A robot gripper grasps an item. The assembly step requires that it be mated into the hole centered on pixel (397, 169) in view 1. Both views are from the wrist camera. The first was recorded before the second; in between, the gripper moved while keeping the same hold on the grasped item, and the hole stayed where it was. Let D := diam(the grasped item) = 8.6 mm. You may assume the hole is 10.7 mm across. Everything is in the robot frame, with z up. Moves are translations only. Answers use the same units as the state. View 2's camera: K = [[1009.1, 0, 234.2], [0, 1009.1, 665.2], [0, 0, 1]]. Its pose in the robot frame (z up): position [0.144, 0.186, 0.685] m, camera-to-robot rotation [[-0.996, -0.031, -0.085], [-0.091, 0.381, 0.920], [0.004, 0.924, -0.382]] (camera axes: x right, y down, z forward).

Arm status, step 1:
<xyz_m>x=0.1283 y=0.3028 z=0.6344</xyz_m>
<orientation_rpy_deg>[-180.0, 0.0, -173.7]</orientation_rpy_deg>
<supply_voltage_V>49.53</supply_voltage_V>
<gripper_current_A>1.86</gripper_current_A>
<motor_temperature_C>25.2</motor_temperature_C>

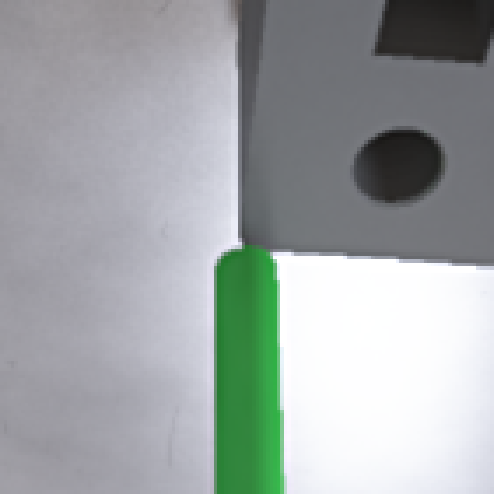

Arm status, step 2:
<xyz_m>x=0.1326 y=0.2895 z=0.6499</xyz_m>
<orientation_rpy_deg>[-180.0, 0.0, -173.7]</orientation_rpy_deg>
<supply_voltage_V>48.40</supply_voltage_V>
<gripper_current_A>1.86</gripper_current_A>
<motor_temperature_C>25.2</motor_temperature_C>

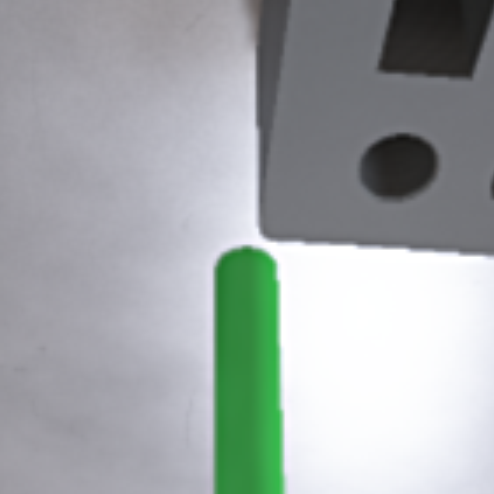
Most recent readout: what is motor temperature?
25.2 C
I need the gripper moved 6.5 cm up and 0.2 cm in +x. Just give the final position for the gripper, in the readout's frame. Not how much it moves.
x=0.1346 y=0.2895 z=0.7149
